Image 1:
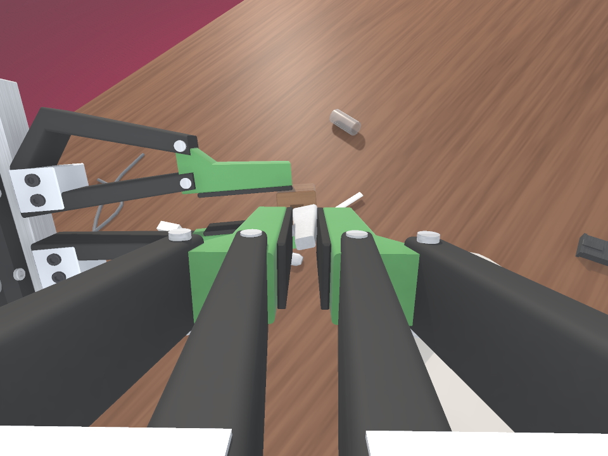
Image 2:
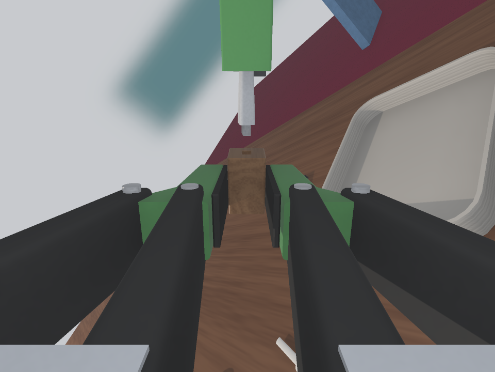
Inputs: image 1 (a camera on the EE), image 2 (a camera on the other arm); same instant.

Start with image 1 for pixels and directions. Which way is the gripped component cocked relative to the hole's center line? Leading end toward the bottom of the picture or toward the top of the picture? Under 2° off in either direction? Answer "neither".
neither

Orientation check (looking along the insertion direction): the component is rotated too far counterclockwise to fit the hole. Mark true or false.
True

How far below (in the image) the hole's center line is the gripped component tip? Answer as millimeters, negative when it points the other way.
-0.5

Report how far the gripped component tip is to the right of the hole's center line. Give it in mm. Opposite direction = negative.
3.7

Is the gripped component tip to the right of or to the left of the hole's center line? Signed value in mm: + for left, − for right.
-3.7

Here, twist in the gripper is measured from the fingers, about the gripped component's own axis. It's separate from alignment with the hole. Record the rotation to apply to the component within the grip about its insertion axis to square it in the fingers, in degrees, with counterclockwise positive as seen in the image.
-13°

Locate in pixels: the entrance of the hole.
(297, 209)

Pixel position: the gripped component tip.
(305, 211)

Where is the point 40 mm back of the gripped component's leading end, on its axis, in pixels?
(305, 239)

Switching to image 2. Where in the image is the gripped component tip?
(246, 134)

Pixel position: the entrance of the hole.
(246, 152)

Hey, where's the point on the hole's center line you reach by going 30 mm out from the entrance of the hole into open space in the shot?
(246, 73)

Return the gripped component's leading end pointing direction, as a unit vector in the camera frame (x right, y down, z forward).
[0.00, 0.93, 0.37]

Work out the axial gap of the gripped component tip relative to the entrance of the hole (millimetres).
6.6 mm

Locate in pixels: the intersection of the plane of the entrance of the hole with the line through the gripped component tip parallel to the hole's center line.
(246, 150)

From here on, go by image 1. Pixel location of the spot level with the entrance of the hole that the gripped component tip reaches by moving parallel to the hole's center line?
(305, 208)
